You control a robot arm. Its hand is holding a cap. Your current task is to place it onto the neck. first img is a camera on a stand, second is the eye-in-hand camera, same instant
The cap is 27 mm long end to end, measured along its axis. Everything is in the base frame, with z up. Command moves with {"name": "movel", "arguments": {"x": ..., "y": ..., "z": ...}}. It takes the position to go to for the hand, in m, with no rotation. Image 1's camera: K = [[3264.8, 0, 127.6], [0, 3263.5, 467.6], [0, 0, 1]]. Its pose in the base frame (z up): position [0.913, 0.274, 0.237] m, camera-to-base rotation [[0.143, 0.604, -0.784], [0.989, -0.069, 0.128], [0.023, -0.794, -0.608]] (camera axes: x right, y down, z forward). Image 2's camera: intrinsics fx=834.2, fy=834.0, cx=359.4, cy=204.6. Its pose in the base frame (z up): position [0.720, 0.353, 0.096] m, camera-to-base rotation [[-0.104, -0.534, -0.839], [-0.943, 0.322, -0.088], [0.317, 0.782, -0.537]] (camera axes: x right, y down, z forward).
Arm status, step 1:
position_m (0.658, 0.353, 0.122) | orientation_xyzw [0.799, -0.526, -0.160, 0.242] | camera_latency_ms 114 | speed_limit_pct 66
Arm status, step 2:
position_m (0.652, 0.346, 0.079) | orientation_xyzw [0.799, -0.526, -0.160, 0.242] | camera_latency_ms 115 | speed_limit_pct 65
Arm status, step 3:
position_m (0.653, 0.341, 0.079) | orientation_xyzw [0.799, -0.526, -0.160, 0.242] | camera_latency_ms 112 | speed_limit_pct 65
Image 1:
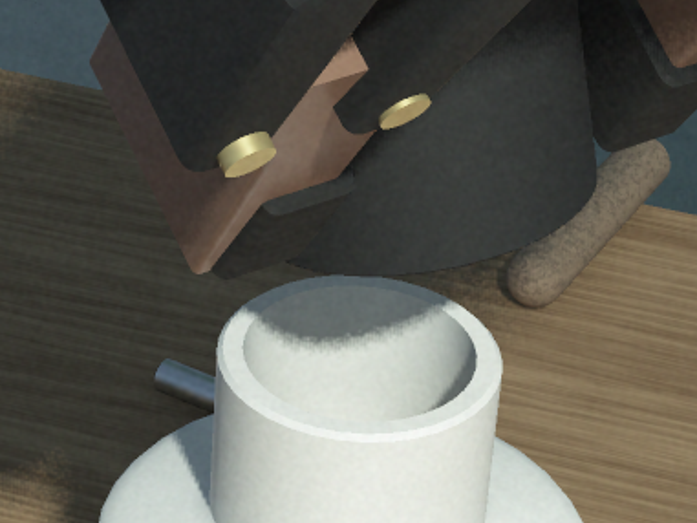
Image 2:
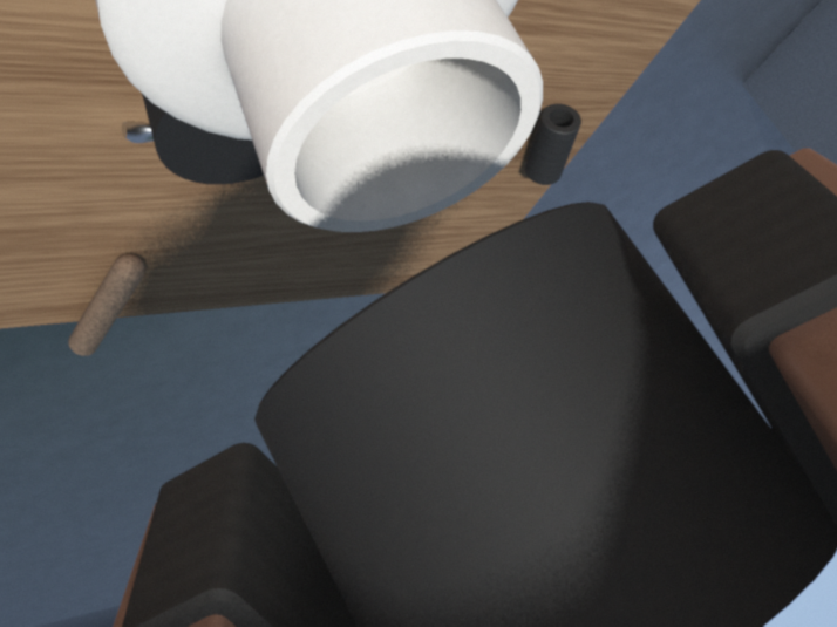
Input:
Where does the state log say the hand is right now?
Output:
(0.653, 0.341, 0.079)
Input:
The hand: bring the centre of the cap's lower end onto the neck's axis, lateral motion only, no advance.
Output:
{"name": "movel", "arguments": {"x": 0.652, "y": 0.336, "z": 0.079}}
